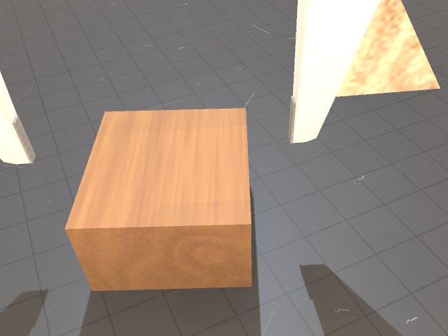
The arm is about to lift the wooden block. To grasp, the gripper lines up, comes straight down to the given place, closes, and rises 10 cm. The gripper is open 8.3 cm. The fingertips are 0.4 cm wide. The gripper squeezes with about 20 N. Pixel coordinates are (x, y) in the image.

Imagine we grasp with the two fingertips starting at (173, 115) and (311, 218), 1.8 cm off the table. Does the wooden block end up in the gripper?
No.
